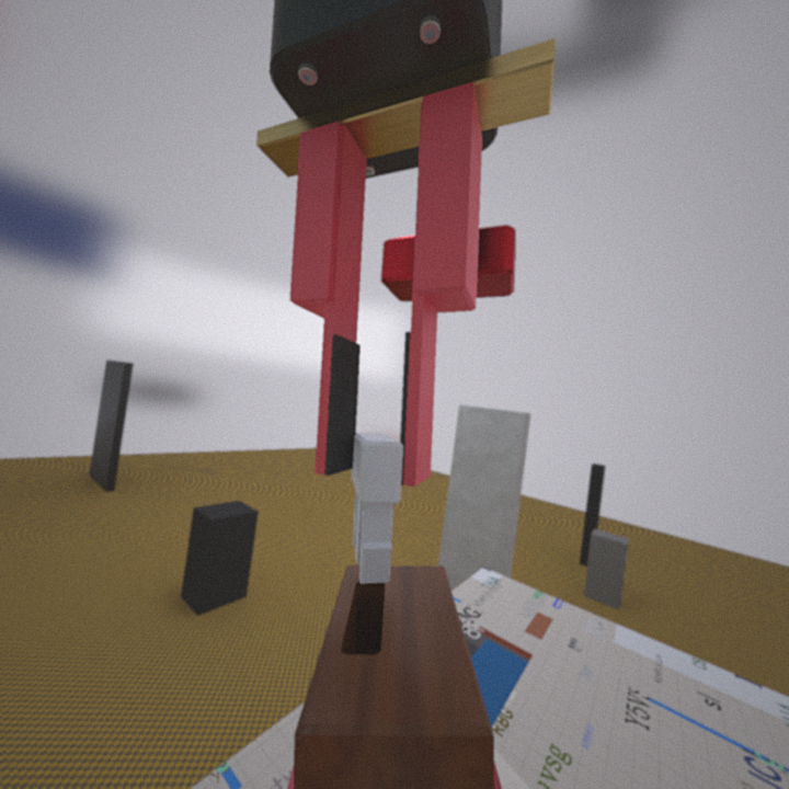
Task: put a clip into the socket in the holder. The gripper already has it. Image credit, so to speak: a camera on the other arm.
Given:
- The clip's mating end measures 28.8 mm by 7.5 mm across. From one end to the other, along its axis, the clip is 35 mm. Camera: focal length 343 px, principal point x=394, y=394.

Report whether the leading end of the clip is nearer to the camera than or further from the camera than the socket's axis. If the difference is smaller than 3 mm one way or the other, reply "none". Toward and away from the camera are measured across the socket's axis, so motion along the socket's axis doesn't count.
further
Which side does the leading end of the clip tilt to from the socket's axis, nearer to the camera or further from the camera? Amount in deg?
nearer, 0.9 deg
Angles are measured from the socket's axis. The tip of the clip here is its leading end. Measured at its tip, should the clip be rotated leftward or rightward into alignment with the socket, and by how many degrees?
Rightward, 2.9°
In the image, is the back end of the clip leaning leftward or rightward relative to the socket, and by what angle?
Rightward, 2.9°
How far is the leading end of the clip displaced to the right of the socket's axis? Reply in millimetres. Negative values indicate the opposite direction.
0.7
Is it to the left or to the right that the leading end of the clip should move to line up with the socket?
left
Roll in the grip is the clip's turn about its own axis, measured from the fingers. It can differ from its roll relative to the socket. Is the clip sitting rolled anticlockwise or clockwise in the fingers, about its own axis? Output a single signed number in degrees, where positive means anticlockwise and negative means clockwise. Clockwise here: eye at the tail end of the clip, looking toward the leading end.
31.8
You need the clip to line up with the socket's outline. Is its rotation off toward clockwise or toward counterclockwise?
It's off toward counterclockwise.
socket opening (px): x=366, y=611
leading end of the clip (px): x=369, y=560
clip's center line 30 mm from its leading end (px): x=374, y=455
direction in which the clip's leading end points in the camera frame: [-0.05, 1.00, -0.05]
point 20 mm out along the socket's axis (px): x=366, y=531
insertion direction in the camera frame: [0.00, 1.00, -0.03]
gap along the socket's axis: 7.8 mm
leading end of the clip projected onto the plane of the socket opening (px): x=368, y=587
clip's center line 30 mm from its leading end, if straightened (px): x=369, y=455
